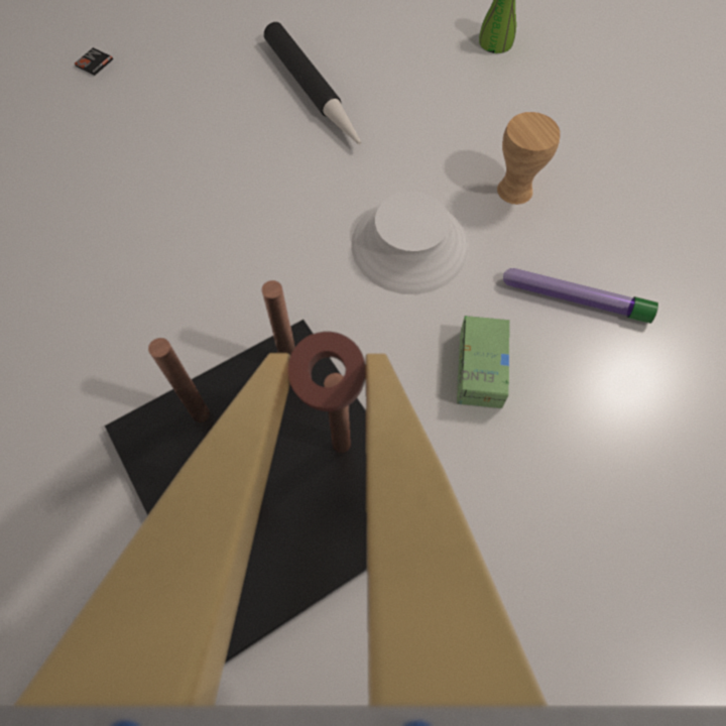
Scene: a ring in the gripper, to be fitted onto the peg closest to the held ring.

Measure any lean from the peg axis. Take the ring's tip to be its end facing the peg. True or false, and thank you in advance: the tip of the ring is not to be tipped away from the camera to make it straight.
True
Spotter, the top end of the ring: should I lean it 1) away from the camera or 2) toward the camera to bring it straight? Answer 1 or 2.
1
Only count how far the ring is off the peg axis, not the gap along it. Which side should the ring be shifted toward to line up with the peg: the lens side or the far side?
the far side
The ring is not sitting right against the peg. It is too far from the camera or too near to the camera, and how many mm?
Too near to the camera, by 3.9 mm.
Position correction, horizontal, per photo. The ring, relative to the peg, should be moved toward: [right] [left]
Right
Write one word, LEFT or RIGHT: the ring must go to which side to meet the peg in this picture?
RIGHT
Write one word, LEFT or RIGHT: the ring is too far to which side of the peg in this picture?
LEFT
